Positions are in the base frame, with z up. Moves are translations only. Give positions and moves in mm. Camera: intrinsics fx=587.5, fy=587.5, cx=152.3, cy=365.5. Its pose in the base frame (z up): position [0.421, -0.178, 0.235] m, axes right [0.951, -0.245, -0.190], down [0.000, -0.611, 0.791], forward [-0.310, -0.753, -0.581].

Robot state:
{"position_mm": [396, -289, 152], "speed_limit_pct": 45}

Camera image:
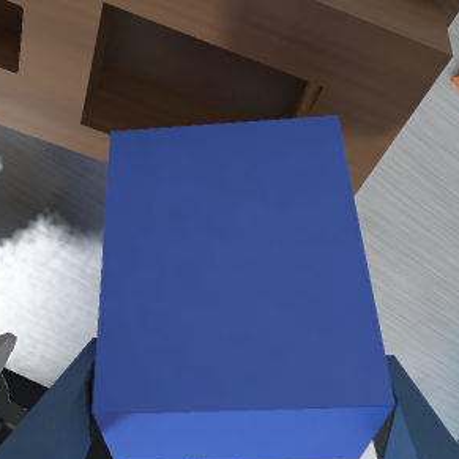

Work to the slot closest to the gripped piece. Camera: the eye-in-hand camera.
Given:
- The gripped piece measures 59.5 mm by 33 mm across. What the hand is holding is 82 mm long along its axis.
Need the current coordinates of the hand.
[396, -289, 152]
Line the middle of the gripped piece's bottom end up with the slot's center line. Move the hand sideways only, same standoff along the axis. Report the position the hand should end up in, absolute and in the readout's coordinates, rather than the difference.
[387, -280, 152]
